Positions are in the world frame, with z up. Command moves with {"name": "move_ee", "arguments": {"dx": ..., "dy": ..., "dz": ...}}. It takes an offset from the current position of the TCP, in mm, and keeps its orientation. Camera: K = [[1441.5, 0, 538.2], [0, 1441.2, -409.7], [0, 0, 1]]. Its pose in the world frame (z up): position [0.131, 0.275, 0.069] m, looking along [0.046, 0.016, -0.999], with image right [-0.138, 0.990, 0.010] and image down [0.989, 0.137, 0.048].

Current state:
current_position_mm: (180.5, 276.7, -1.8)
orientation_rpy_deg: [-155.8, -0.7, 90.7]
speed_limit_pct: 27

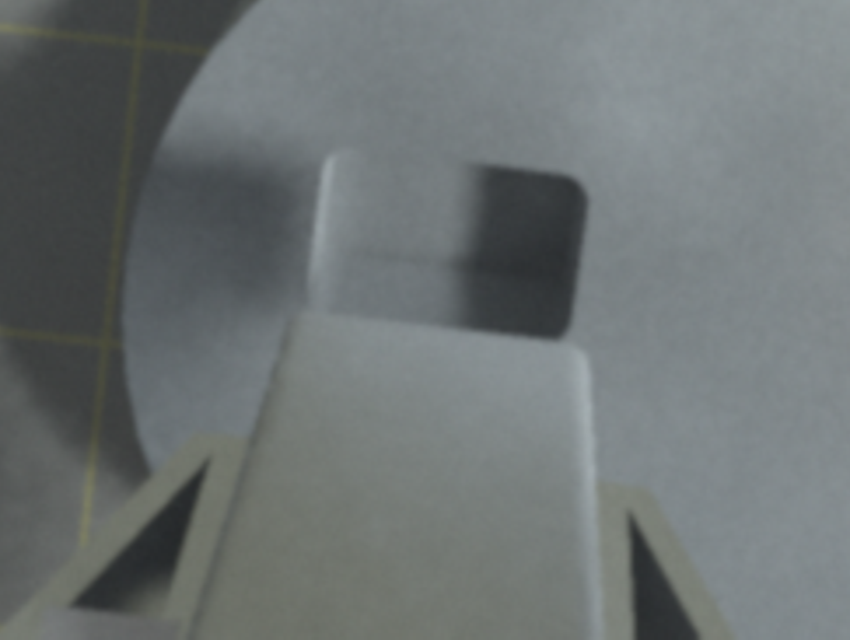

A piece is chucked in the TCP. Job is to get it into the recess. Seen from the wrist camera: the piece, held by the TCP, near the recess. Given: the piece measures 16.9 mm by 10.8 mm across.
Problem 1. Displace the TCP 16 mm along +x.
{"name": "move_ee", "arguments": {"dx": 16.0, "dy": 0.0, "dz": 0.0}}
